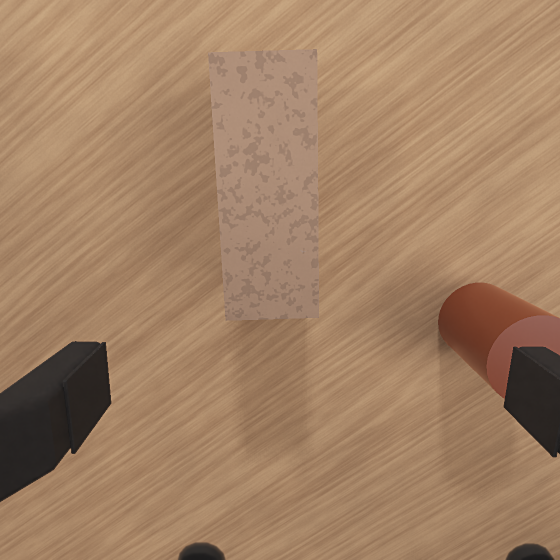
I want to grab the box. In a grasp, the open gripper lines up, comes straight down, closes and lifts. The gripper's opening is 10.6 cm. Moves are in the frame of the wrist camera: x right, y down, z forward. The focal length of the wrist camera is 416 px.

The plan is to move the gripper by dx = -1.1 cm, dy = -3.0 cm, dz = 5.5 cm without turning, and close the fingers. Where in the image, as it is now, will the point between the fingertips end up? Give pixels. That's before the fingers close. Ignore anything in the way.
[272, 268]

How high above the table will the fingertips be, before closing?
3.9 cm

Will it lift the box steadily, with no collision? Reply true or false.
true

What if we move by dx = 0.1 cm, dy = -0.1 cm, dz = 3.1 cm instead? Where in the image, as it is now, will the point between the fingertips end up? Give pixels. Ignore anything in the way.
[306, 351]

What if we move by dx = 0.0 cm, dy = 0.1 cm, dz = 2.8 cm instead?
[303, 359]

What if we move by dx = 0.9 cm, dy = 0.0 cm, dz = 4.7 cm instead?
[323, 346]

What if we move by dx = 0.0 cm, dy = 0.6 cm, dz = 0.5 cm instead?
[308, 393]
